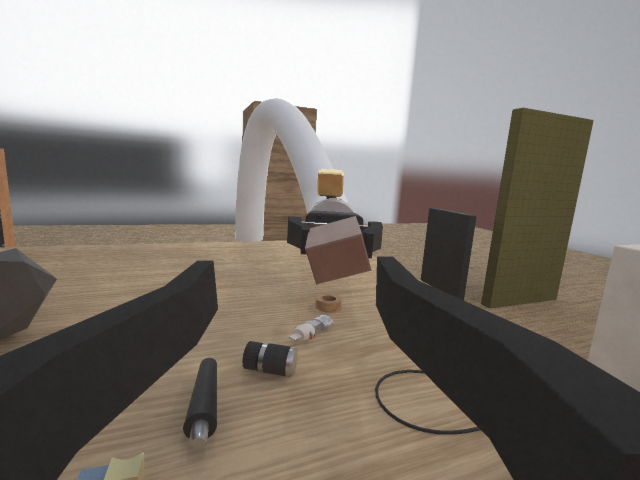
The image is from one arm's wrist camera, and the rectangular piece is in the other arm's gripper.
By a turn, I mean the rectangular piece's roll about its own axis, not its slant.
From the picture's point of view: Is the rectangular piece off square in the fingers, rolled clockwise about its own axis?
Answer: No

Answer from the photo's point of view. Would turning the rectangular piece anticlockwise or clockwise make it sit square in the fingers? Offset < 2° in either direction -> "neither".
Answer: Clockwise
